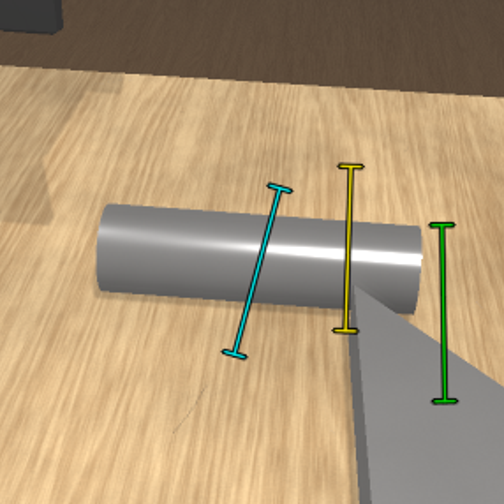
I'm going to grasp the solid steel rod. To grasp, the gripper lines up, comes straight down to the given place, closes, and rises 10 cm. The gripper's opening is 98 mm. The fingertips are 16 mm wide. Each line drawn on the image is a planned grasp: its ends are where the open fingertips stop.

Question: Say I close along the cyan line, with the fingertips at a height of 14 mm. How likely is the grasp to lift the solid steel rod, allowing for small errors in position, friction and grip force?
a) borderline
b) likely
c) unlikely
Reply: b
